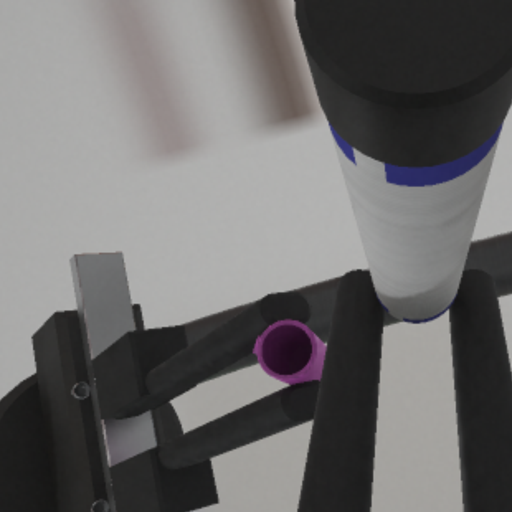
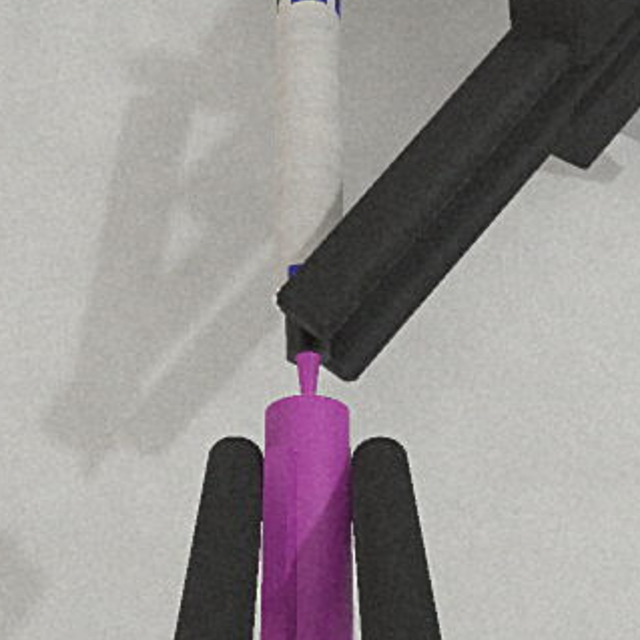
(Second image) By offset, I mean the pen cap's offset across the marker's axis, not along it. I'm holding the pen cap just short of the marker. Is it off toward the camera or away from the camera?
It's off toward the camera.
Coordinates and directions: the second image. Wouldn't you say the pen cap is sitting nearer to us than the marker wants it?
Yes
